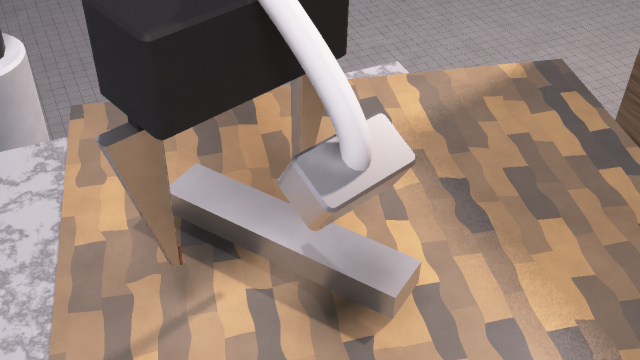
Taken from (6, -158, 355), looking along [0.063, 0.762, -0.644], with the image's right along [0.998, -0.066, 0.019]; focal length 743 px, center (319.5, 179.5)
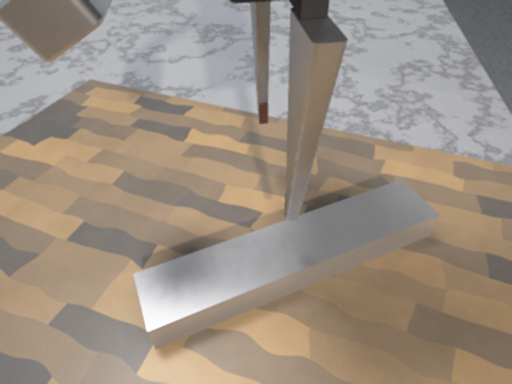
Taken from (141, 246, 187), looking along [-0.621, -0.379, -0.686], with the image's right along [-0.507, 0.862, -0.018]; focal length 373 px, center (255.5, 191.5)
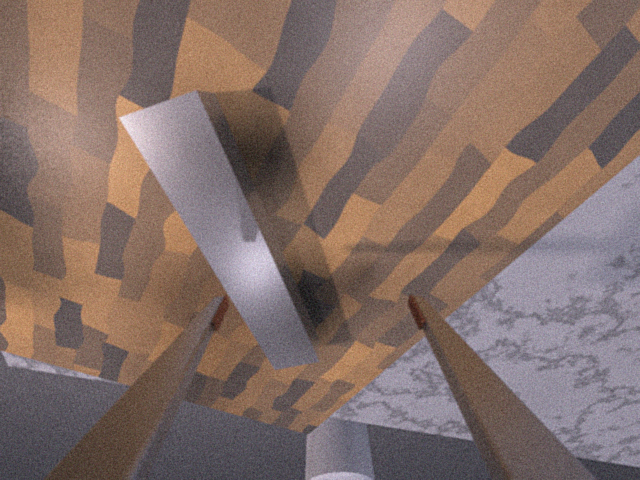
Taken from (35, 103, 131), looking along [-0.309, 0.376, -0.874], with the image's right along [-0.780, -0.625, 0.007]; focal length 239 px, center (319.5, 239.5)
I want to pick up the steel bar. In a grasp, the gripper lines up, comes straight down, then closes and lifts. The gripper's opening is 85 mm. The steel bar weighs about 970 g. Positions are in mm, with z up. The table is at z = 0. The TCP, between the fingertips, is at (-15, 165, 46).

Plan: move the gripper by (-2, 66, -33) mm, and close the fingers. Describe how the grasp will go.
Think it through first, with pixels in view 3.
Open fingertips: (200, 323) and (322, 322)
Their height above the table: 13 mm
Way in: clear.
The fingers overlap it by 7 mm from their tips.
Width at the pads: 37 mm
Once gripped, the pads press on it about 10° from head-on.
Weight: about 970 g
Center of mass: (252, 264), 49 mm horizontally from the middle of where it's gripped
That's more twist than the pads can resist.
Answer: It swings in the fingers, since they grip too far from its center of mass.
